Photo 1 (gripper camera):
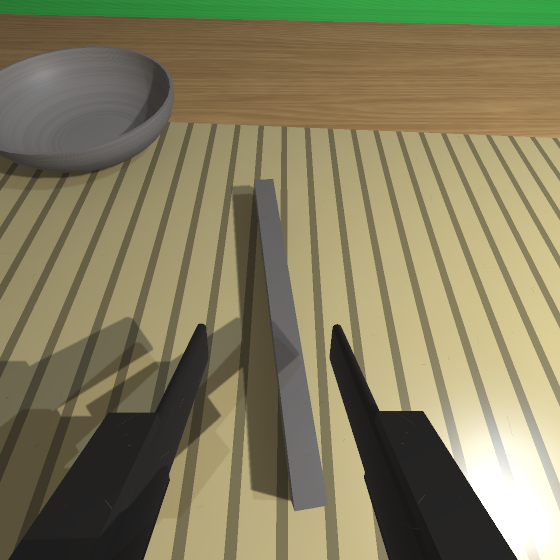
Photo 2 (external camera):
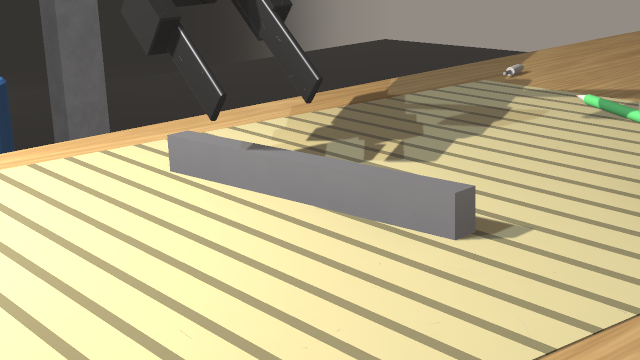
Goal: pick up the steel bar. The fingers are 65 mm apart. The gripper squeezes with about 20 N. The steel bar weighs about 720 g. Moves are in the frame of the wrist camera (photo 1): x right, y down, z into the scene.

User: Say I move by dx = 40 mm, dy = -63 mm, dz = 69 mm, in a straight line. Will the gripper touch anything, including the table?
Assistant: Yes

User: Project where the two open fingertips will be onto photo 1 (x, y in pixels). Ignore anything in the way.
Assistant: (283, 240) and (365, 242)

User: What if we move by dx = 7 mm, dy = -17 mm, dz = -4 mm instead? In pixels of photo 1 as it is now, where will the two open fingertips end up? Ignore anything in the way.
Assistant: (219, 310) and (344, 311)

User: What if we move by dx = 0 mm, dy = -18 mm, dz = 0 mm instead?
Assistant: (208, 307) and (330, 308)

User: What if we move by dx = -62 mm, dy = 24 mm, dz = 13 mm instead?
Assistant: (106, 377) and (220, 377)

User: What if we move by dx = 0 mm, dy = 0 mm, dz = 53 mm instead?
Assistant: (226, 325) and (317, 325)
